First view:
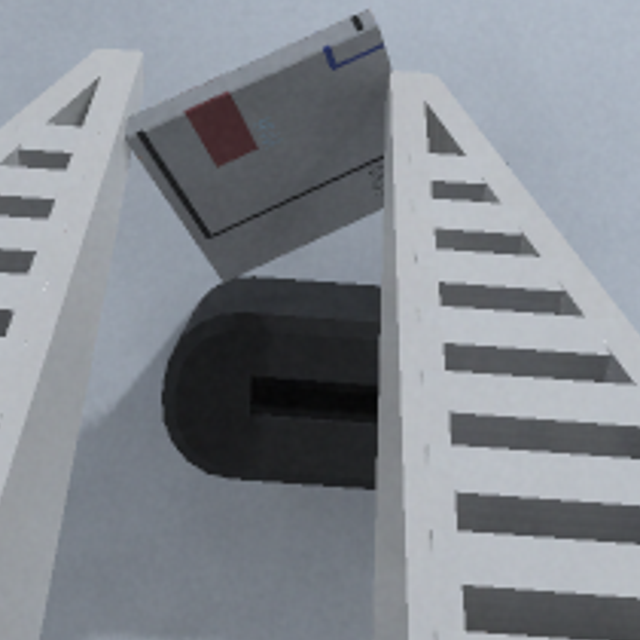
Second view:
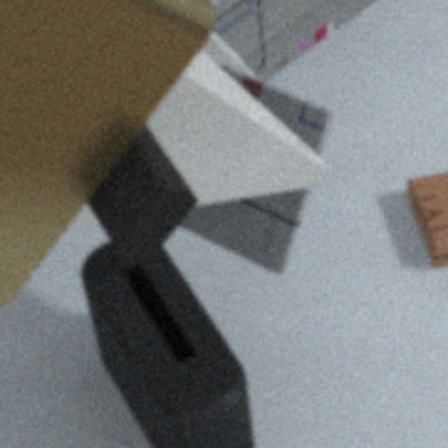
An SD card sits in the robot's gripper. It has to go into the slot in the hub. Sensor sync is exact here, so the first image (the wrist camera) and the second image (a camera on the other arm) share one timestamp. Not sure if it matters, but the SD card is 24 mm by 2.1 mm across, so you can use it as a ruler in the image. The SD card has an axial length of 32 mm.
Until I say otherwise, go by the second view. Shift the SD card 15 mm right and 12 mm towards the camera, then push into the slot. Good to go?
No. That move goes the wrong way. Swing the SD card's back end 23 degrees left and 25 degrees towards the camera, pivoting on its leading end. Turn it 29 degrees clockwise, as seen from its back end. Move the SD card 15 mm left and 12 mm towards the camera. Then slide it straight in.

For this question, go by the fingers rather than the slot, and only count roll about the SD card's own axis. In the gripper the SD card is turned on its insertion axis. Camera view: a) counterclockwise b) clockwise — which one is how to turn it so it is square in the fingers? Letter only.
b

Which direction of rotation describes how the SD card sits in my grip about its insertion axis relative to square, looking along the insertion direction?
Counterclockwise
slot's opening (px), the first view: (371, 405)
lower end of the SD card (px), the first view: (323, 227)
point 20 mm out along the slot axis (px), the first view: (381, 463)
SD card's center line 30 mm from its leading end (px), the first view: (254, 84)
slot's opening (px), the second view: (158, 311)
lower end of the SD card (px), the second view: (230, 249)
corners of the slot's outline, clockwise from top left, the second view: (120, 270), (139, 263), (197, 354), (178, 362)
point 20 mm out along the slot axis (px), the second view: (143, 236)
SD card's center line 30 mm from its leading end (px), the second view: (273, 98)
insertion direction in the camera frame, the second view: [0.02, 0.57, 0.82]
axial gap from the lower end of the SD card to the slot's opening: 1 mm
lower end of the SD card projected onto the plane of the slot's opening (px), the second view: (230, 252)
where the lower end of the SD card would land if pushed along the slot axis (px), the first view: (323, 226)
